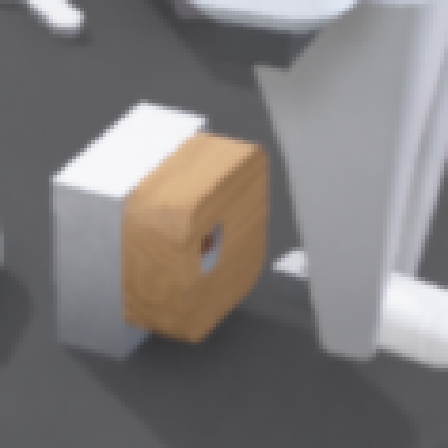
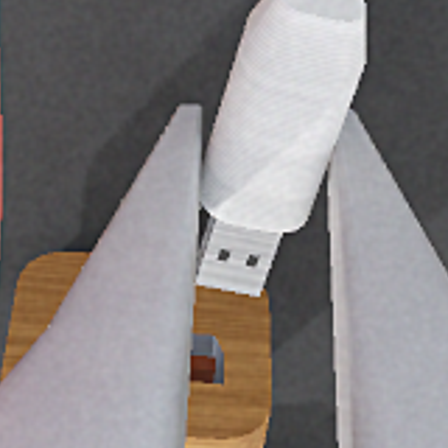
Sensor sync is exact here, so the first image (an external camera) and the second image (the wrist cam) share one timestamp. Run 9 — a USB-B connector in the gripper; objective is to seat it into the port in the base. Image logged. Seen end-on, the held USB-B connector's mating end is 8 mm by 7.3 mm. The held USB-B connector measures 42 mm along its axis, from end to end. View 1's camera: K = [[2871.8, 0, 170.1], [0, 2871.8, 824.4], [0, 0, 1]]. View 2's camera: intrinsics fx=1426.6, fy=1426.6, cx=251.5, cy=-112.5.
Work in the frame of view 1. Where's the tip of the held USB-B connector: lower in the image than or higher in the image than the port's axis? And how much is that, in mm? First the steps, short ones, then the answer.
Tip at (282, 275), port at (211, 249)
Gap along the axis ≈ 16.0 mm
Pushed straight in, it lands at (204, 255)
Its miss has a component of 7.3 px down in the image
Scale that way ≈ 5.53 px/mm
Offset = 7.3 / 5.53 = 1.3 mm
Answer: 1.3 mm lower

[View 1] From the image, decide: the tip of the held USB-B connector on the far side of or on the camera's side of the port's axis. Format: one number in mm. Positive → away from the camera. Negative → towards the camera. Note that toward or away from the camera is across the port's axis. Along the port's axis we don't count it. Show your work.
View 1: tip at (282, 275), port at (211, 249)
View 2: tip at (227, 269), port at (191, 357)
Let g be the gap along the axis, d the offset away from view 1's camera, and s the offset downward in view 1
s ≈ 1.3 mm
In view 1 it looks 13.8 mm out along the axis: 0.92 g + 0.39 d = 13.8
In view 2 it looks 2.8 mm across the axis (right is positive): -0.9 d + 0.44 s = 2.8
Solving: g = 16.0 mm, d = -2.5 mm
Answer: -2.5

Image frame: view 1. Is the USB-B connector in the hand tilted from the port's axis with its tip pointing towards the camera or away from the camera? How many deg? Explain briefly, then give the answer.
Tip at (282, 275)
30 mm back along its center line: (424, 323)
If it were straight, that would be at (434, 314)
The difference has a component of 5.8 px towards the camera
At about 1.79 px/mm, that's 5.8 / 1.79 = 3.2 mm
Its rear end leans asin(3.2 / 30) = 6° that way, so its tip points away from the camera
Answer: 6° away

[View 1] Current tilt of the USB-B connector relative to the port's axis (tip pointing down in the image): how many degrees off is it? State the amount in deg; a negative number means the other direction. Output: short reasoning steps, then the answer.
Tip at (282, 275)
30 mm back along its center line: (424, 323)
If it were straight, that would be at (434, 314)
The difference has a component of 11.1 px down in the image
At about 5.73 px/mm, that's 11.1 / 5.73 = 1.9 mm
Its rear end leans asin(1.9 / 30) = 4° that way, so its tip points up in the image
Answer: -4
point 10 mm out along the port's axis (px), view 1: (259, 262)
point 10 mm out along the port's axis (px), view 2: (200, 301)
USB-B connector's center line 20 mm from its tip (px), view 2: (269, 148)
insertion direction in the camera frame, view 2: [-0.13, 0.86, 0.50]
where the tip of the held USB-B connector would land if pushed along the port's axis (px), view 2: (212, 360)
